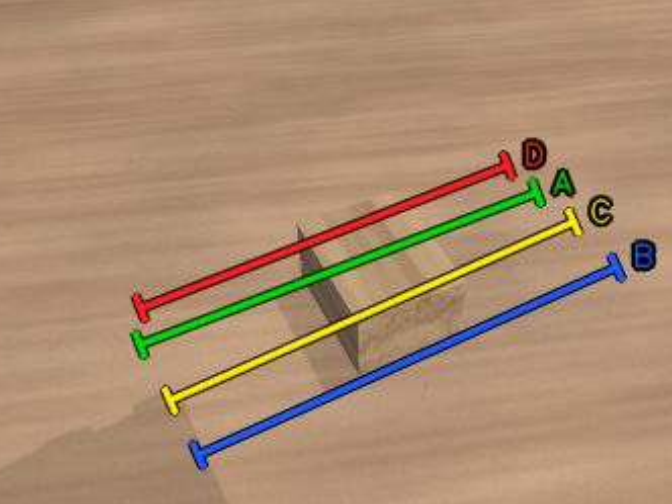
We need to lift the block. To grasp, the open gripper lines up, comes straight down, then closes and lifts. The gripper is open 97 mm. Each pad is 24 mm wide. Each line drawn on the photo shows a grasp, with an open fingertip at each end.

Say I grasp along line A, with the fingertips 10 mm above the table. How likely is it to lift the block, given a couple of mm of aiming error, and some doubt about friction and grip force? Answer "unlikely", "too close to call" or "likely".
likely
